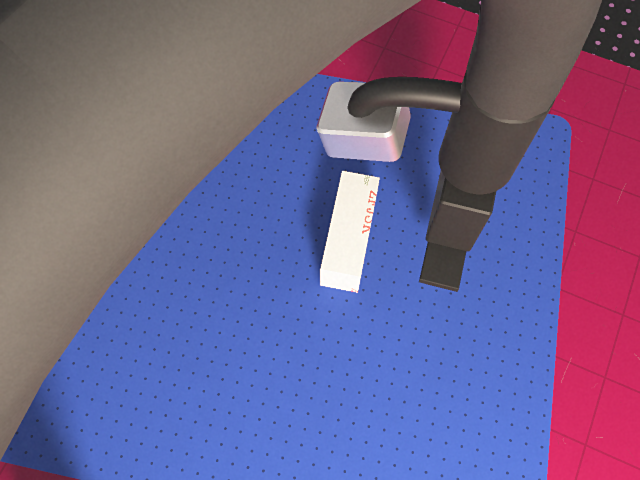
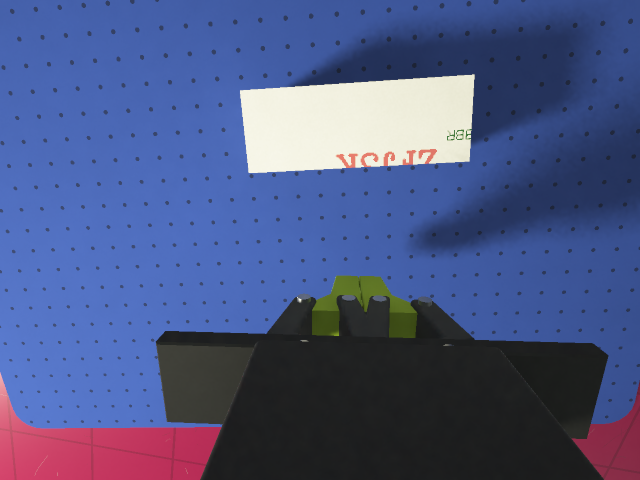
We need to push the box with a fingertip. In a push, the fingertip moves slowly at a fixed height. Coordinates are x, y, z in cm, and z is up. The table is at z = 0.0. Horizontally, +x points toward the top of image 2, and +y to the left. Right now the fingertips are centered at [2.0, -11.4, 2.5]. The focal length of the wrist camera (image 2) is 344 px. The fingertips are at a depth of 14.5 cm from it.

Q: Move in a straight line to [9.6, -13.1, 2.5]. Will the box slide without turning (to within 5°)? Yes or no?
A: No
